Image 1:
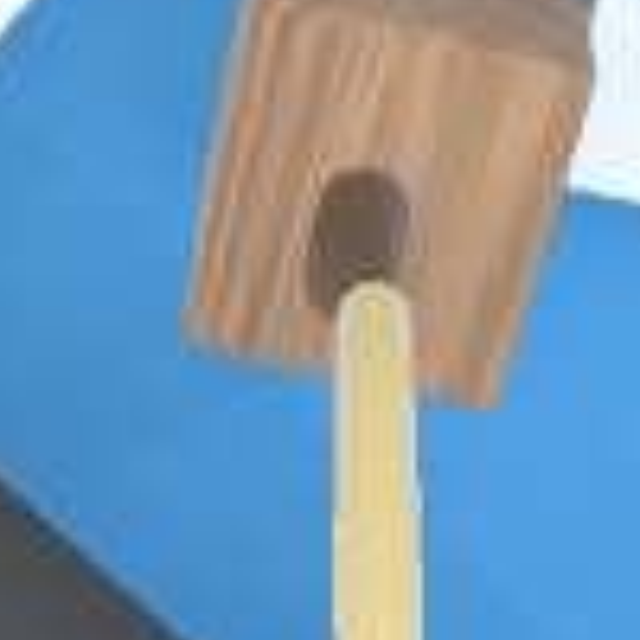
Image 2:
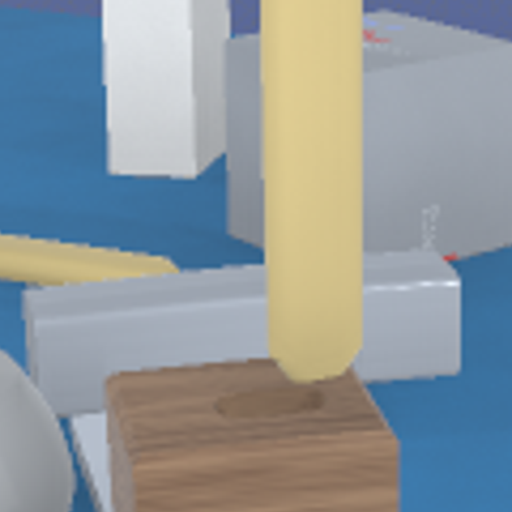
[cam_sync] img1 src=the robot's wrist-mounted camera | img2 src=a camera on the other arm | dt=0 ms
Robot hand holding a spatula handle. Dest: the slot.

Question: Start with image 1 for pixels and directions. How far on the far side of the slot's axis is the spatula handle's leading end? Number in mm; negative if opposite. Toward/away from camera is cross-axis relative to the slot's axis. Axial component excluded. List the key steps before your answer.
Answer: Image 1: leading end at (374, 331), slot at (356, 247)
Image 2: leading end at (316, 373), slot at (271, 402)
Let g be the gap along the axis, d the offset away from image 1's camera, and s the offset to the right in image 1
s ≈ 1.8 mm
In image 1 it looks 8.0 mm out along the axis: 0.4 g + 0.92 d - 0.01 s = 8.0
In image 2 it looks 3.8 mm out along the axis: 0.92 g + 0.15 d + 0.35 s = 3.8
Solving: g = 2.2 mm, d = 7.8 mm
So: 7.8

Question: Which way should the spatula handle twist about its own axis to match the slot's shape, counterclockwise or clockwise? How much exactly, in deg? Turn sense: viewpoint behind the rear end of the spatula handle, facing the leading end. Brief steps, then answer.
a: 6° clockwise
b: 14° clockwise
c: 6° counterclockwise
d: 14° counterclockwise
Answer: Across its leading end, its midline runs from (352, 331) to (396, 331)
Matched to the slot, that would run from (353, 326) to (395, 336)
So it's rolled about 14° counterclockwise
So: b
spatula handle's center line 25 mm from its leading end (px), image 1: (375, 452)
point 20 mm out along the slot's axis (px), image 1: (355, 337)
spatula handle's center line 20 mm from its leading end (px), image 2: (314, 237)
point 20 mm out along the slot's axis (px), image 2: (267, 265)
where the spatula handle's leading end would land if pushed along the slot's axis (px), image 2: (316, 388)
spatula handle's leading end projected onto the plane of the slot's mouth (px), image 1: (374, 321)

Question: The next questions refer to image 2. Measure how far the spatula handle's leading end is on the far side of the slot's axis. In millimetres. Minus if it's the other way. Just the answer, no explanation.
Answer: 4.8

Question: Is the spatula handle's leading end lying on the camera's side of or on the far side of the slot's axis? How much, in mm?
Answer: far side, 4.8 mm
